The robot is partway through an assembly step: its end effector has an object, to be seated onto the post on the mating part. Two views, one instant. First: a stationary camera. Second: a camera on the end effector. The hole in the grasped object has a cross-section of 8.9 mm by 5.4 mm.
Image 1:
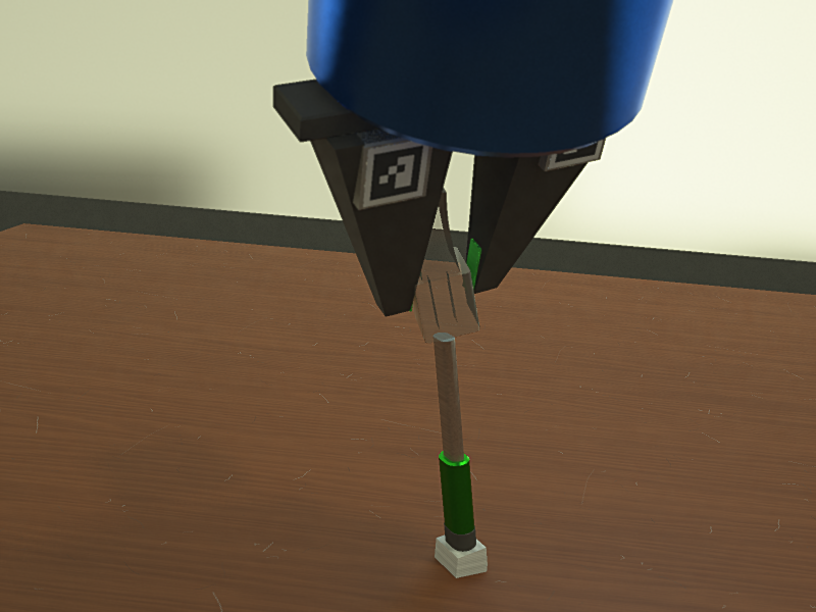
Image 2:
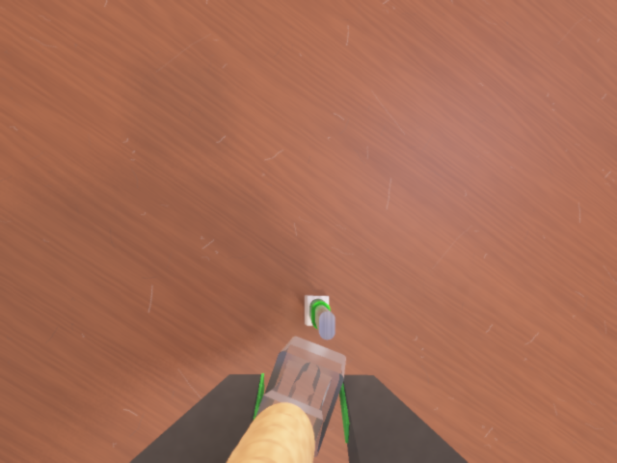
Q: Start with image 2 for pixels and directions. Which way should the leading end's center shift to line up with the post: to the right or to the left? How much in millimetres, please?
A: right, 5.8 mm

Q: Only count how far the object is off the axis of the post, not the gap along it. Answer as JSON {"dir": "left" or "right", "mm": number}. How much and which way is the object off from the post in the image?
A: {"dir": "left", "mm": 5.8}

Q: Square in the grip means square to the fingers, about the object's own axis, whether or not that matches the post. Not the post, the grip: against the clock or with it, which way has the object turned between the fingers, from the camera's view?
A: with

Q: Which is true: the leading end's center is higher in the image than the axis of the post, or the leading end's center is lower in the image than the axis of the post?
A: lower

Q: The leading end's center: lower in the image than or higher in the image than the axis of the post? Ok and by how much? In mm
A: lower, 13.0 mm

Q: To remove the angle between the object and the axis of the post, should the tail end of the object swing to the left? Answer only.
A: no

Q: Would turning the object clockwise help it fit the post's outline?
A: No.

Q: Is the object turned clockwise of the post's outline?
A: Yes.

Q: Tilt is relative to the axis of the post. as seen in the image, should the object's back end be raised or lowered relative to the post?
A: it should be raised.

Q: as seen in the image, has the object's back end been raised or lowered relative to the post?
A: it's been lowered.

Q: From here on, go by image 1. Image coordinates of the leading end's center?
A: (446, 322)

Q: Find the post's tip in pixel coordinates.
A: (443, 336)

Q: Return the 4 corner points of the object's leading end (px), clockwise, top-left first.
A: (414, 315), (466, 302), (481, 331), (425, 344)

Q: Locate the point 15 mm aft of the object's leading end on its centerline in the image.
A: (437, 274)

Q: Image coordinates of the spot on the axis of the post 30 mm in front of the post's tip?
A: (435, 238)

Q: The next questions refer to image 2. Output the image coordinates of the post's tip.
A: (327, 325)

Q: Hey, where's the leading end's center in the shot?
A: (308, 379)

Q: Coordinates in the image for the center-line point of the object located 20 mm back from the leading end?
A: (296, 407)

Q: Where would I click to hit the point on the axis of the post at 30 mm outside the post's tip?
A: (335, 339)

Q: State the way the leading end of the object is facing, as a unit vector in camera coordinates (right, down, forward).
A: [0.11, 0.08, 0.99]

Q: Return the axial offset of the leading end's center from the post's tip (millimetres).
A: 9.6 mm

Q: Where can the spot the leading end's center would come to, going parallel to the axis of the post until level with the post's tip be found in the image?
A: (307, 371)

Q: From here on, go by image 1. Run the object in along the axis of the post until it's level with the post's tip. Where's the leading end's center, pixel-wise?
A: (449, 354)
